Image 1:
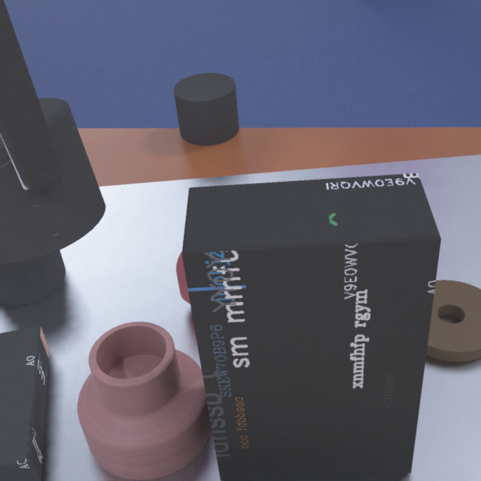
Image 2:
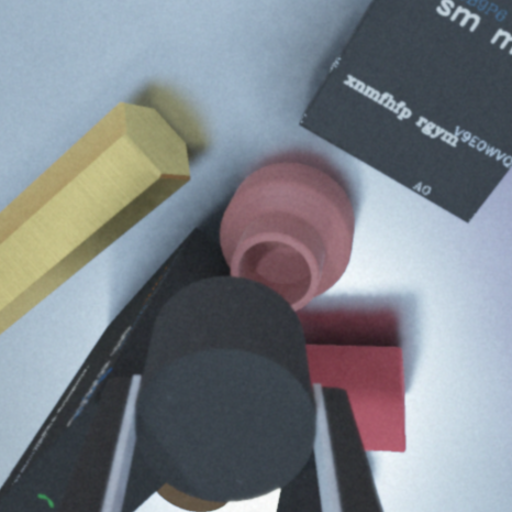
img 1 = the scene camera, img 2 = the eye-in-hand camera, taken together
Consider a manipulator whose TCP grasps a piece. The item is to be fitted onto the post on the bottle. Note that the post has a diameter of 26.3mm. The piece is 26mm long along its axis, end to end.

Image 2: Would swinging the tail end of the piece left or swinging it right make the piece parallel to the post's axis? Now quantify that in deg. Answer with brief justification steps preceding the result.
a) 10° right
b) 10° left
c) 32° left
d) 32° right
Leading end at (228,344)
20 mm back along its center line: (225,405)
If it were straight, that would be at (204,406)
The difference has a component of 19.5 px right
At about 5.36 px/mm, that's 19.5 / 5.36 = 3.6 mm
Its tail end leans asin(3.6 / 20) = 10° that way, so its leading end points left
Final answer: b
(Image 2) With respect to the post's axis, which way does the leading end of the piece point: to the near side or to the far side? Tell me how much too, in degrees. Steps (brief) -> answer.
If it were straight, the piece would be seen about 37° from end-on
It's seen about 33° from end-on
Its tail end leans 37 - 33 = 4° to the near side, so its leading end points to the far side
Final answer: far side, 4°
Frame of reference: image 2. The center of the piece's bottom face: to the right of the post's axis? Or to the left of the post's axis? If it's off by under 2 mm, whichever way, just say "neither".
left
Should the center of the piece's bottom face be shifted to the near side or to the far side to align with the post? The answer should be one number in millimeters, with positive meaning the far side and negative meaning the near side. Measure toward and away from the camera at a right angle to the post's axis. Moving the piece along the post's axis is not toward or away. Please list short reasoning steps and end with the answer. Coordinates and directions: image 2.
Image 2: leading end at (228,344), post at (274,274)
Image 1: leading end at (41,226), post at (131,351)
Let g be the gap along the axis, d the offset away from image 2's camera, and s the offset to the right in image 2
s ≈ -5.1 mm
In image 2 it looks 17.1 mm out along the axis: 0.51 g + 0.86 d + 0.02 s = 17.1
In image 1 it looks 35.0 mm out along the axis: 0.7 g + 0.05 d + 0.71 s = 35.0
Solving: g = 56.1 mm, d = -13.3 mm
Final answer: 13.3
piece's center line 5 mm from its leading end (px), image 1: (33,209)
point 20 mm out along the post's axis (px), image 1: (119,303)
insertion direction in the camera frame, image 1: [0.08, 0.78, 0.63]
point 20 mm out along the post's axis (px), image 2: (262,311)
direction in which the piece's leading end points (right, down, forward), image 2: [0.04, -0.28, 0.96]
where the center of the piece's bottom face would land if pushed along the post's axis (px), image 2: (271,228)
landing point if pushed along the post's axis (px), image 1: (90,378)
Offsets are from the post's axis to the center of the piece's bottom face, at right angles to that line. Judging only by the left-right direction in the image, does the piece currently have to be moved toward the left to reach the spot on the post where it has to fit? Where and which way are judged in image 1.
No
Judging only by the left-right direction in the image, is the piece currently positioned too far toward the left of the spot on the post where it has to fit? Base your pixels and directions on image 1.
Yes
